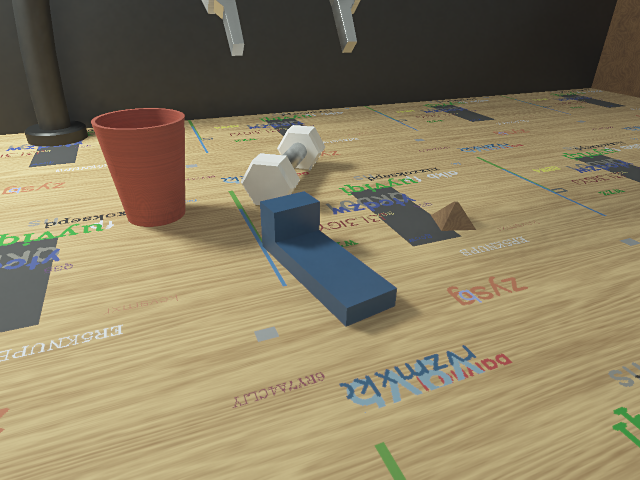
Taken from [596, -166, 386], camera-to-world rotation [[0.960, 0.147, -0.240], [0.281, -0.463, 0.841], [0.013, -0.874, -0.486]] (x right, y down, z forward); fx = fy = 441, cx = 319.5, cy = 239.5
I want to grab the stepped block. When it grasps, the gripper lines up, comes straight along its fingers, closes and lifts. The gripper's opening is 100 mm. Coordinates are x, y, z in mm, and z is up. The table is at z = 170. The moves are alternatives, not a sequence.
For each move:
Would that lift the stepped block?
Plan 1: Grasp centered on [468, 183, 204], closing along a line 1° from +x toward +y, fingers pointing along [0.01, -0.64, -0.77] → Yes
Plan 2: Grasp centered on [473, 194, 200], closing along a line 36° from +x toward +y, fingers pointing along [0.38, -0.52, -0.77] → Yes
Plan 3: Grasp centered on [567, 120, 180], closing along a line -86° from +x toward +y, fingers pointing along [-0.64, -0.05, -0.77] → No
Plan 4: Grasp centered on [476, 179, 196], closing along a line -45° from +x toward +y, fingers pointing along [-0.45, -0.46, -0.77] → Yes
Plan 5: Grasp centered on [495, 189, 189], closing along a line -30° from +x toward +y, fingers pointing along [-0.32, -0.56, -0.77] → Yes
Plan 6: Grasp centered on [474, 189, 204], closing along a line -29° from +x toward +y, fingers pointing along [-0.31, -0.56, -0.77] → Yes
